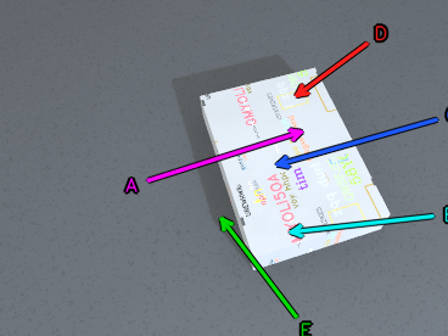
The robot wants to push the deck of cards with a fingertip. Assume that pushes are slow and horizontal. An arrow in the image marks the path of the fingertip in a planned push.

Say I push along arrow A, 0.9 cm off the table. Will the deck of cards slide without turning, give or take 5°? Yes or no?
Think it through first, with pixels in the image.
The push goes from [148, 180] to [301, 132].
In the image, it goes mostly right.
The center of mass is at [286, 160].
The push's line passes above the center of mass.
Pushing right, above the center of mass, turns it clockwise.
Answer: No
